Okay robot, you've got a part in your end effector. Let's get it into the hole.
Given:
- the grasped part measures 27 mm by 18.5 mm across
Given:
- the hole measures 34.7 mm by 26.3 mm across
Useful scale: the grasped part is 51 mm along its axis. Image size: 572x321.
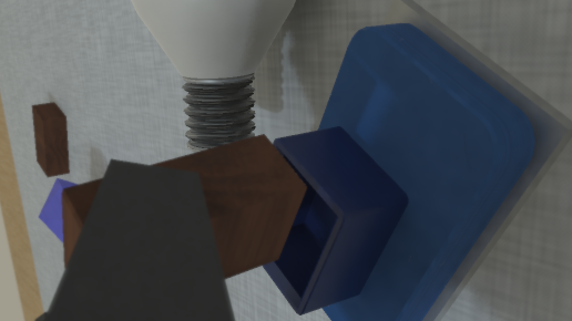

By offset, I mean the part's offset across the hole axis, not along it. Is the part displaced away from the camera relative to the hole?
No
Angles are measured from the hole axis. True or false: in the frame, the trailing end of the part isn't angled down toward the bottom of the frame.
False
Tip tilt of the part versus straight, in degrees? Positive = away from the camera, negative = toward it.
-2°
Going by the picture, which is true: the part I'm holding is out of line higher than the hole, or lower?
higher
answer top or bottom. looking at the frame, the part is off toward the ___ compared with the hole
top
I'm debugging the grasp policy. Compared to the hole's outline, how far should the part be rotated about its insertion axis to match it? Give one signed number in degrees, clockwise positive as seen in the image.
-4°
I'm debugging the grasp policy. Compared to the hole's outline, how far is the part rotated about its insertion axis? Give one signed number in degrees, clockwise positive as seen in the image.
4°
